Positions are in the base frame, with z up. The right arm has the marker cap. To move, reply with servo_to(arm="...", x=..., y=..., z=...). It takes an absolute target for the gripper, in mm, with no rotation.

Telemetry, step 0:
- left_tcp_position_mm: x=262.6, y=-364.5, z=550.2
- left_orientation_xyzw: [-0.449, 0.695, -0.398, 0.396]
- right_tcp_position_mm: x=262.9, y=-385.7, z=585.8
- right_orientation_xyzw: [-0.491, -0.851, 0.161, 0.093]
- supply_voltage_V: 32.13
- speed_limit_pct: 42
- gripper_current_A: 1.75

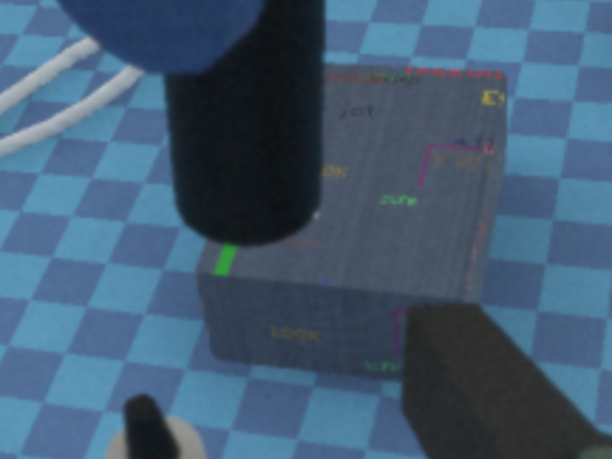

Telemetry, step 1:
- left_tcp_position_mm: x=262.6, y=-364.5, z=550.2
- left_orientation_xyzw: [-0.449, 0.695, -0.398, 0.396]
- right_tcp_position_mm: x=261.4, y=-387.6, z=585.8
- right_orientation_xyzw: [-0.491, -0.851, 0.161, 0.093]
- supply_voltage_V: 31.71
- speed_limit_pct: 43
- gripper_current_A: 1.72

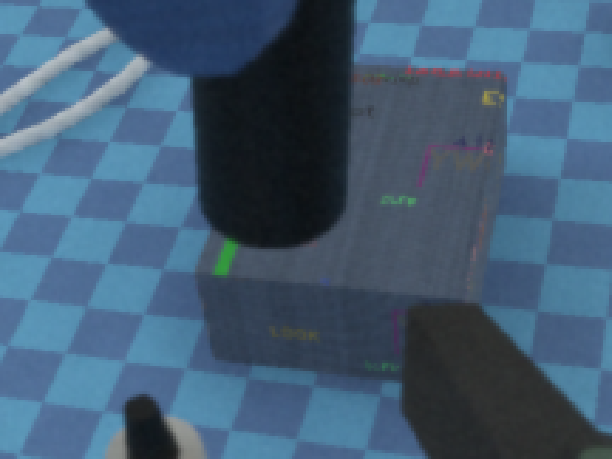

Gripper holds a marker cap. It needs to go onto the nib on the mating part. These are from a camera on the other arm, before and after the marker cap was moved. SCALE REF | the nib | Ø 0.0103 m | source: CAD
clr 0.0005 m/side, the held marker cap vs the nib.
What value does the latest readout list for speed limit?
43%
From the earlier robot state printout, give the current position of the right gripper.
x=261.4, y=-387.6, z=585.8
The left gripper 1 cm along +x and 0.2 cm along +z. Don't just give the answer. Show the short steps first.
Now at x=262.6, y=-364.5, z=550.2
Move by x=10.0, y=0.0, z=2.0
x: 262.6 + 10.0 = 272.6
y: -364.5 + 0.0 = -364.5
z: 550.2 + 2.0 = 552.2
Answer: servo_to(arm="left", x=272.6, y=-364.5, z=552.2)
